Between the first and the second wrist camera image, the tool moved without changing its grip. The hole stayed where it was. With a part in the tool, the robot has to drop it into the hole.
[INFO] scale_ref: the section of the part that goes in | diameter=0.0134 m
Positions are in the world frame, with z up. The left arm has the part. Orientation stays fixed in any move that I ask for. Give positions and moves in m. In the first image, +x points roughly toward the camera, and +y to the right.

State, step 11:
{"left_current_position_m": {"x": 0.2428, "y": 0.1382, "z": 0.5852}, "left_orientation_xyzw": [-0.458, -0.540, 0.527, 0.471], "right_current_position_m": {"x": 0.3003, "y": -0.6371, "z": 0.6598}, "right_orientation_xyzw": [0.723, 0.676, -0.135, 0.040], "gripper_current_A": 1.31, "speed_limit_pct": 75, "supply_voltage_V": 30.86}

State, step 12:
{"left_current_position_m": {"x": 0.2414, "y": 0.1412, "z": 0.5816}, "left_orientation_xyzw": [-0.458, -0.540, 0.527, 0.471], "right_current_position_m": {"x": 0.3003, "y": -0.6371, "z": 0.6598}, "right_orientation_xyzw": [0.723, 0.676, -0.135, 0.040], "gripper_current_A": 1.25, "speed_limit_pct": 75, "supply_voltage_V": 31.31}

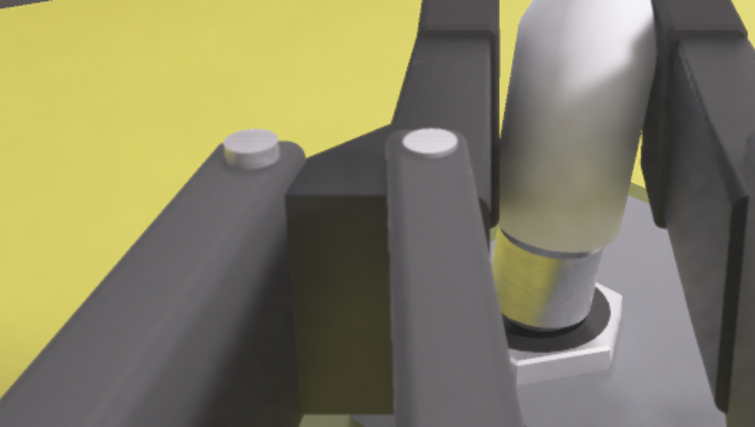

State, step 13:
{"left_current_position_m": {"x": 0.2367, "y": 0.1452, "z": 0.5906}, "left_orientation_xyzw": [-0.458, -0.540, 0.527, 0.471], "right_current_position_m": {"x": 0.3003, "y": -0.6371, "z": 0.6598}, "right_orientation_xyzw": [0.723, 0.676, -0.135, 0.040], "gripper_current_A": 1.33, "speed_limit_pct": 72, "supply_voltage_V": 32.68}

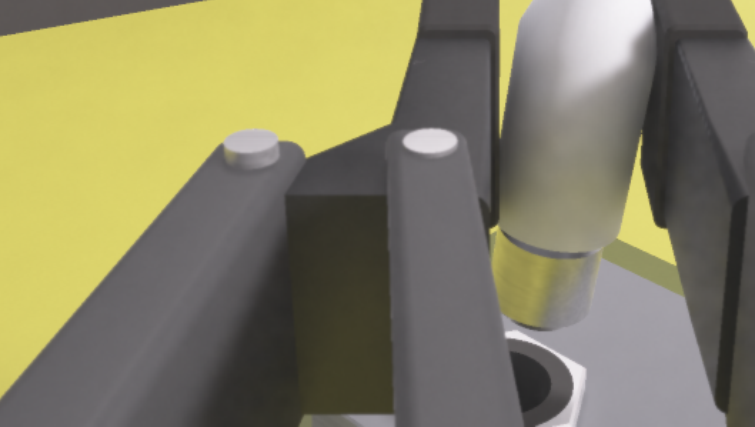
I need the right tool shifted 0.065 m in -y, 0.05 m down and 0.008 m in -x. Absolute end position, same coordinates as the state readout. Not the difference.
{"x": 0.2923, "y": -0.7021, "z": 0.6098}

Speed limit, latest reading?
72%
